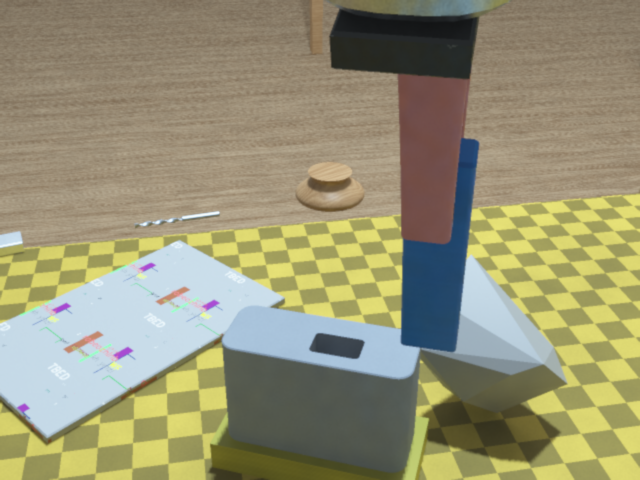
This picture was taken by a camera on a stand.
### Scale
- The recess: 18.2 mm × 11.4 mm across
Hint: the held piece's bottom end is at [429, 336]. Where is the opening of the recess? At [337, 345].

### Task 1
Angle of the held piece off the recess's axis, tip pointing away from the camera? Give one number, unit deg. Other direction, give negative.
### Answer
18
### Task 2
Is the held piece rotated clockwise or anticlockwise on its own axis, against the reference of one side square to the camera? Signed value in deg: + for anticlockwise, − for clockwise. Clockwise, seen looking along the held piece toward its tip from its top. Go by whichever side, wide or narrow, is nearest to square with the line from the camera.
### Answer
-4
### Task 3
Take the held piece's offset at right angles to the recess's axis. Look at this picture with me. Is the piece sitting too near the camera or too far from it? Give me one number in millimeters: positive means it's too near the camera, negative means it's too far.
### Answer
+17 mm
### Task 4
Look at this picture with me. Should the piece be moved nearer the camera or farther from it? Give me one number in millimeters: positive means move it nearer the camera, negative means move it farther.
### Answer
-17 mm
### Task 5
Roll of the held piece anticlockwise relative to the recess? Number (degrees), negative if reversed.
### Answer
3
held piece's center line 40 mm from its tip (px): [435, 254]
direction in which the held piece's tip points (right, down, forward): [0.06, 0.67, 0.74]
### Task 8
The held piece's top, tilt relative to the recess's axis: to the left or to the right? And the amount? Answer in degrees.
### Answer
left, 2°
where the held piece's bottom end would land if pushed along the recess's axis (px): [425, 383]
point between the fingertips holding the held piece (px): [431, 205]
